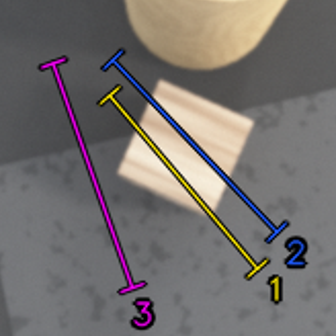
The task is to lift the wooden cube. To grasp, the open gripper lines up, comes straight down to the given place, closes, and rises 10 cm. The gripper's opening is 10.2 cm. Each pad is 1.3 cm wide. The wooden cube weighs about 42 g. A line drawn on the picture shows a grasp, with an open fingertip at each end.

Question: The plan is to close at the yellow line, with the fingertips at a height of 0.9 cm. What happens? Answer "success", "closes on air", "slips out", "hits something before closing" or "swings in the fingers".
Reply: success
